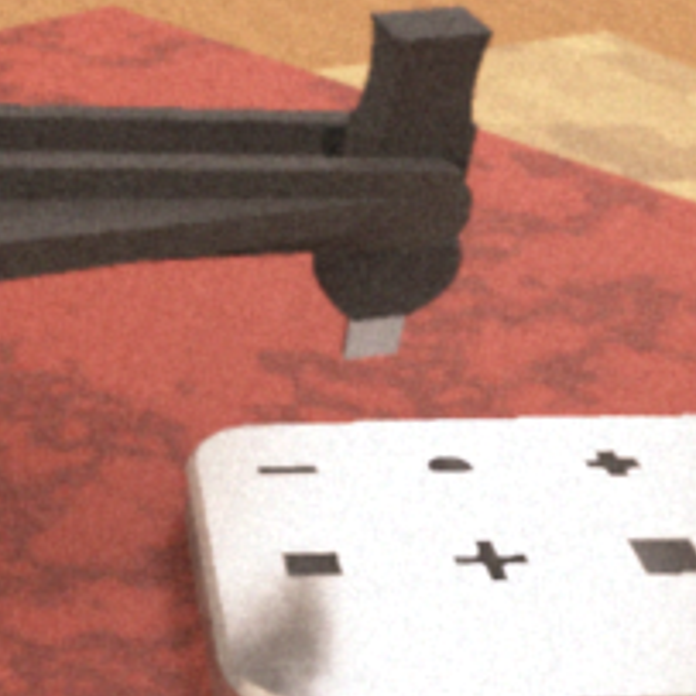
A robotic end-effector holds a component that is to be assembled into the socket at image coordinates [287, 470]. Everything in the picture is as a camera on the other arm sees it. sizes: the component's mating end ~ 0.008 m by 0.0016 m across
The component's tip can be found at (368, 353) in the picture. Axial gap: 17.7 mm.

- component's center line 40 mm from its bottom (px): (426, 50)
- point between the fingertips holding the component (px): (451, 177)
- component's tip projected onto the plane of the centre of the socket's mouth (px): (352, 465)
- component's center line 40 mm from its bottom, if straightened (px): (412, 39)

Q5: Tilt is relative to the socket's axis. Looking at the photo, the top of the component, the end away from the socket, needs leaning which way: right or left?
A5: left

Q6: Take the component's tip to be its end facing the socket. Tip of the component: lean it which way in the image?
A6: Right

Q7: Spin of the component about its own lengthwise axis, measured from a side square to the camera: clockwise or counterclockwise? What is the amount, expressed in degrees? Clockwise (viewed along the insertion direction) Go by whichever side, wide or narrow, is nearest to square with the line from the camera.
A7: Unclear from this view: probably between 14° counterclockwise and 41° counterclockwise. A closer look or another angle would help.

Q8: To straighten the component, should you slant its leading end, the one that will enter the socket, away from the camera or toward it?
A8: toward

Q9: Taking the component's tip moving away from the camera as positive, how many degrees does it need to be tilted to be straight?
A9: -5°

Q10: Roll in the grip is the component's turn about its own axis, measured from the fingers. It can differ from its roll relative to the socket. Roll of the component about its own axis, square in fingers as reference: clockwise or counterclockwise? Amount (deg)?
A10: Unclear from this view: somewhere between 11° clockwise and 17° counterclockwise. A closer look or another angle would help.

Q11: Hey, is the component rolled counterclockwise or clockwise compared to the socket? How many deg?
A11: Unclear from this view: probably between 1° counterclockwise and 29° counterclockwise. A closer look or another angle would help.
